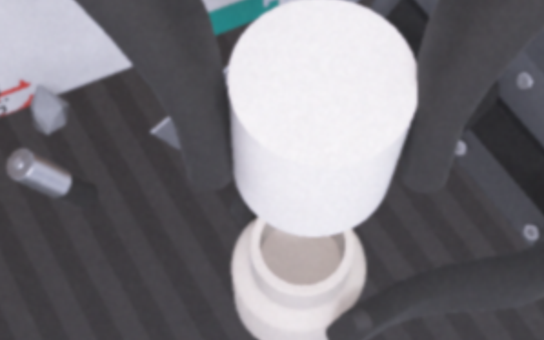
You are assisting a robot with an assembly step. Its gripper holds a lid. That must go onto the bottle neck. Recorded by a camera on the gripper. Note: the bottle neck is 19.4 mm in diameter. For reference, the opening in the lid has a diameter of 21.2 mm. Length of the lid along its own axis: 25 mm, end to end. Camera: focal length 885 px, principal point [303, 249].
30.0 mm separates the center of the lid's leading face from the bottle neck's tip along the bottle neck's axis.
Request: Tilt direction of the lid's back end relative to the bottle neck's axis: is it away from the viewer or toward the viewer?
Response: away
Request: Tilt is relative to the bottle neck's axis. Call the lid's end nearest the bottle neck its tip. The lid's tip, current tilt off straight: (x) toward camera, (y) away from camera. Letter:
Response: x
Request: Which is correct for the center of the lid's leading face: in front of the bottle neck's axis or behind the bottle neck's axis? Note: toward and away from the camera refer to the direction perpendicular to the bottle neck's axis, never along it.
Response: behind
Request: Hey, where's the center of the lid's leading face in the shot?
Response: [312, 163]
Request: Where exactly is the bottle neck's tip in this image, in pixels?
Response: [302, 243]
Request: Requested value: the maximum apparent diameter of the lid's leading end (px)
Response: 157 px
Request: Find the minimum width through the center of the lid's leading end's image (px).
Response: 142 px
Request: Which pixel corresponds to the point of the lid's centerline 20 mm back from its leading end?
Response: [321, 98]
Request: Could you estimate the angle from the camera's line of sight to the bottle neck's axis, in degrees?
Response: 17°
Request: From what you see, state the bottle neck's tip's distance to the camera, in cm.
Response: 16.2 cm
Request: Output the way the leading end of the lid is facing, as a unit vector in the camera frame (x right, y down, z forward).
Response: [-0.05, 0.33, 0.94]
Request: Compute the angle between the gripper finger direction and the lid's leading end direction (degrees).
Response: 4°
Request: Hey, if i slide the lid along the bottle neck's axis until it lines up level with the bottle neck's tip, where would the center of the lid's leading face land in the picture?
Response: [302, 225]
